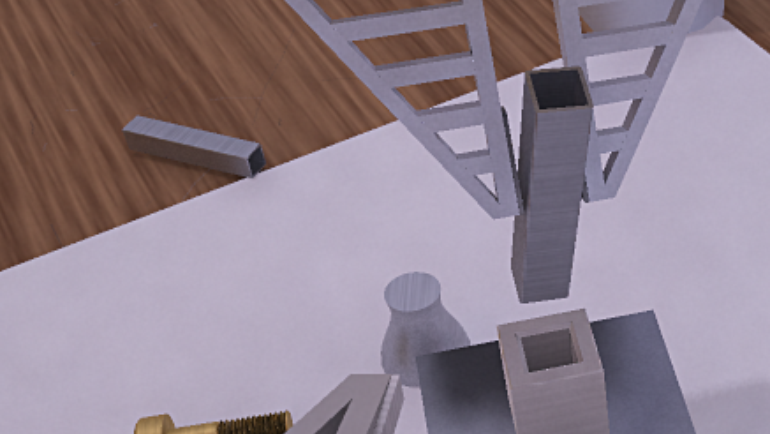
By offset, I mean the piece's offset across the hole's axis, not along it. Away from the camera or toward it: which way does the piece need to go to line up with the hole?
toward
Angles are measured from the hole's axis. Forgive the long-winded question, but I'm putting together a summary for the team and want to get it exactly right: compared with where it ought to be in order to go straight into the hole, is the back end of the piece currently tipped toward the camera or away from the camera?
Toward
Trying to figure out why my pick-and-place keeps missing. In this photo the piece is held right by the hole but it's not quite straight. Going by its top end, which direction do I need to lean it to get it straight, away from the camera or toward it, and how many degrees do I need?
Away from the camera, 11°
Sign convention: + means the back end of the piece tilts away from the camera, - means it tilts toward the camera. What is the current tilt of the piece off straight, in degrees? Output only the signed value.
-11
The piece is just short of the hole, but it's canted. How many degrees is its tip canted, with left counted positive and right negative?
+8°
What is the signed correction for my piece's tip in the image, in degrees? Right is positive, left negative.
8°
